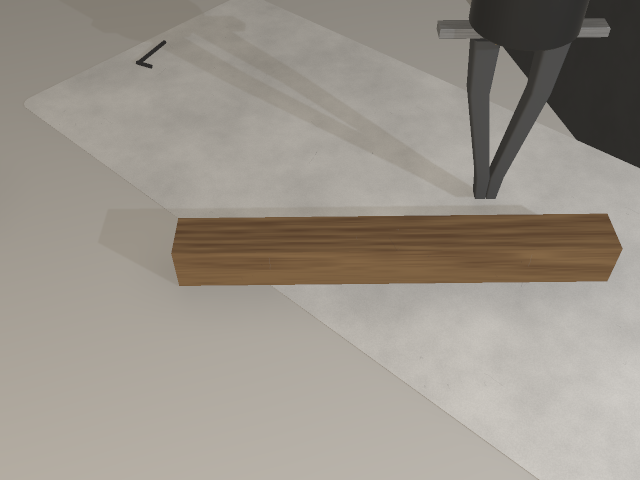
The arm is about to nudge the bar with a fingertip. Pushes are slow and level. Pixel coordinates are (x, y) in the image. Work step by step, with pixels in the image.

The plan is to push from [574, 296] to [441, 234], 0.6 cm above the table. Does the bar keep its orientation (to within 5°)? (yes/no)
Center of mass: [392, 249]
Looking along the push, its line passes 3.7 cm right of the center of mass.
Pushing on the right turns it counterclockwise.
Answer: no
